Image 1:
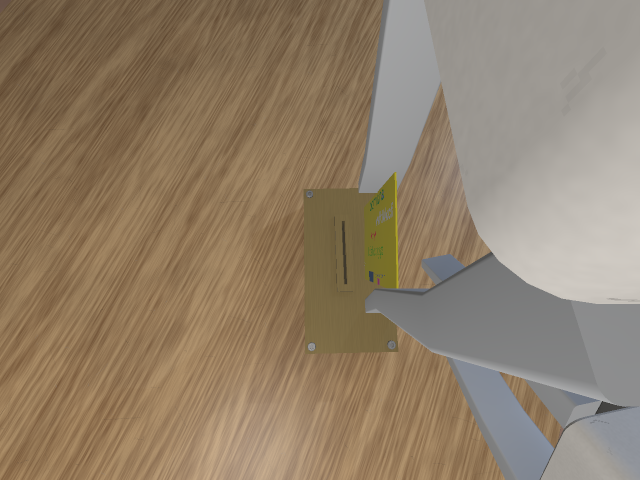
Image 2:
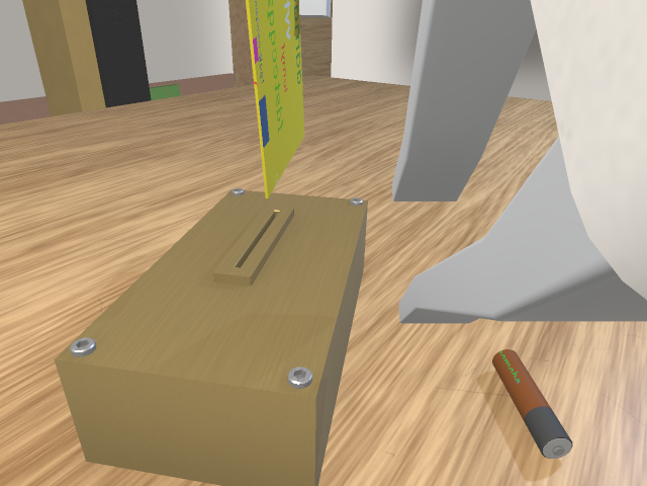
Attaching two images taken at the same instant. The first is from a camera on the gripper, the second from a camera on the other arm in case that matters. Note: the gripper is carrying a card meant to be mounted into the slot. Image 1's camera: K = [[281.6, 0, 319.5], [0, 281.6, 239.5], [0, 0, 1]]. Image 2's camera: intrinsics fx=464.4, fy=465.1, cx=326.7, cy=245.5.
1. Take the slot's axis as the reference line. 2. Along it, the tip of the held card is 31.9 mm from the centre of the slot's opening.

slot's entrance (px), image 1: (344, 251)
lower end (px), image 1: (365, 242)
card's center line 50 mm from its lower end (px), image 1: (379, 237)
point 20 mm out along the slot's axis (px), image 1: (346, 246)
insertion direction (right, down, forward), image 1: [0.00, 0.23, 0.97]
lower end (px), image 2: (287, 163)
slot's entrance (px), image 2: (259, 235)
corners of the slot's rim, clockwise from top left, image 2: (274, 210), (278, 211), (240, 266), (234, 266)
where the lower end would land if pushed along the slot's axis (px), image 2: (288, 237)
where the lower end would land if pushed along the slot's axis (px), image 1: (359, 251)
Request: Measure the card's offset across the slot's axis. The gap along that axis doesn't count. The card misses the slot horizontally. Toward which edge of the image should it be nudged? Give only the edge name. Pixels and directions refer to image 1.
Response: left
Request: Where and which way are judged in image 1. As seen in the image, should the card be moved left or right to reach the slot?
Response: Left
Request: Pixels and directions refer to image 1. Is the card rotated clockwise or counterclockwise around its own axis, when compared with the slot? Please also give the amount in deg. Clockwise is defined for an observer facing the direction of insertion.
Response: clockwise, 1 degree
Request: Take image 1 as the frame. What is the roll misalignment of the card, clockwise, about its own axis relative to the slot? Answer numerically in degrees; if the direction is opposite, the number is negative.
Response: 1
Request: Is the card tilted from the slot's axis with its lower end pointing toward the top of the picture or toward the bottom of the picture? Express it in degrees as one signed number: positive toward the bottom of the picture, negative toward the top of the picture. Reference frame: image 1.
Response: -10
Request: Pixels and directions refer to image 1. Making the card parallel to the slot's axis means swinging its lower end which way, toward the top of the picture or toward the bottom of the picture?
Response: down
